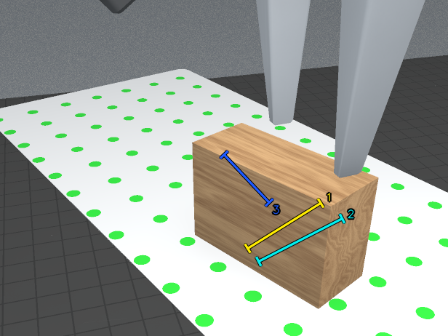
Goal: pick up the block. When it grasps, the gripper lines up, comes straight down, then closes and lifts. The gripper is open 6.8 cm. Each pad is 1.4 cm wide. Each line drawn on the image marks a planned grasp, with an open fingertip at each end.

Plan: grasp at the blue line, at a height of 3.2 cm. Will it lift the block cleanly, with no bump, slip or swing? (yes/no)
no
